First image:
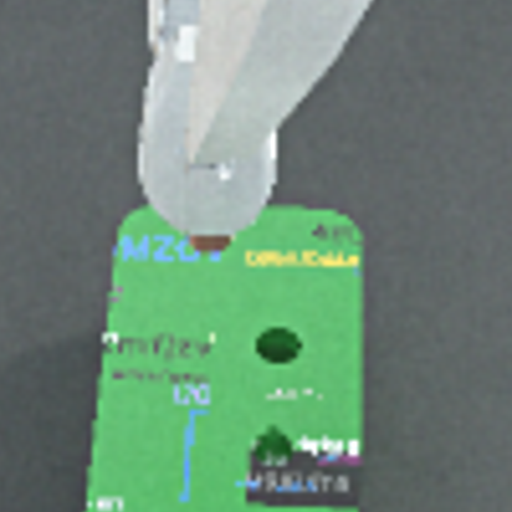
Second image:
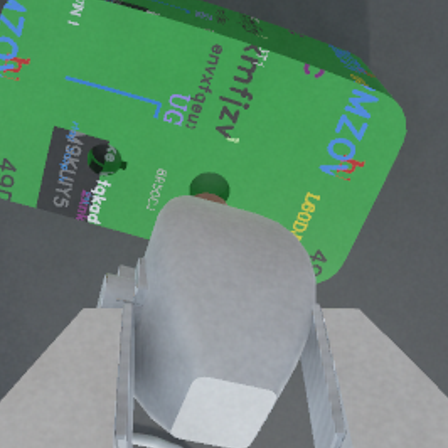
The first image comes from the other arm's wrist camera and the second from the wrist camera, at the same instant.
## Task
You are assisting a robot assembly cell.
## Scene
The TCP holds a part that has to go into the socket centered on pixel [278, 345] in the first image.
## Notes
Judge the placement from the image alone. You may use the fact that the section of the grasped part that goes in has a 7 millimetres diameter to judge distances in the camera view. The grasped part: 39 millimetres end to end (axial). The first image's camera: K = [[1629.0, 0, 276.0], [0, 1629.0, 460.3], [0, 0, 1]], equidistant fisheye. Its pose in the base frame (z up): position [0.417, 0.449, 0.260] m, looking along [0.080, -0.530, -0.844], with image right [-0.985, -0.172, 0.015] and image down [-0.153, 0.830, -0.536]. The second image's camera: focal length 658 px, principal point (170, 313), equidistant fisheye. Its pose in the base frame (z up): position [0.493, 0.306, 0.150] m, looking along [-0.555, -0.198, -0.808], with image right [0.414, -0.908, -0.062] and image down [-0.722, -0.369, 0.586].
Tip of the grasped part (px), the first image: (209, 239)
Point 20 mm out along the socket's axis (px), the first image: (279, 273)
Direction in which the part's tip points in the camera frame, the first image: [-0.03, 0.59, 0.81]
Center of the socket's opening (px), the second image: (209, 190)
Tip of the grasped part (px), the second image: (205, 213)
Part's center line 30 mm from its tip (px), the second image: (217, 351)
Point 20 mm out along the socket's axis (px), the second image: (208, 241)
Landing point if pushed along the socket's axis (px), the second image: (207, 134)
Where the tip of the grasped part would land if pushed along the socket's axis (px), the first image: (212, 361)
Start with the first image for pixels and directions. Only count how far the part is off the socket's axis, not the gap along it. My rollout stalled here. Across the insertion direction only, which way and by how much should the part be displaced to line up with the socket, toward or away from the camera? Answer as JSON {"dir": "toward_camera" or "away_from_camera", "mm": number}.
{"dir": "away_from_camera", "mm": 3.4}
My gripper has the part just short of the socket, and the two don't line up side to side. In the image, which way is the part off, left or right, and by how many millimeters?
Left, 11.3 mm
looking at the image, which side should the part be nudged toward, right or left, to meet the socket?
right
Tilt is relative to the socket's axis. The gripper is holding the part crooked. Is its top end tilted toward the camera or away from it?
away
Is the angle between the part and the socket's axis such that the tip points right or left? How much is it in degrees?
Left, 1°
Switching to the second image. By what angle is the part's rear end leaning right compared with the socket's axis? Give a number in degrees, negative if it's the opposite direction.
+4
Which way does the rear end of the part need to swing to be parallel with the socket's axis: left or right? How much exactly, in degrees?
Left, 4°
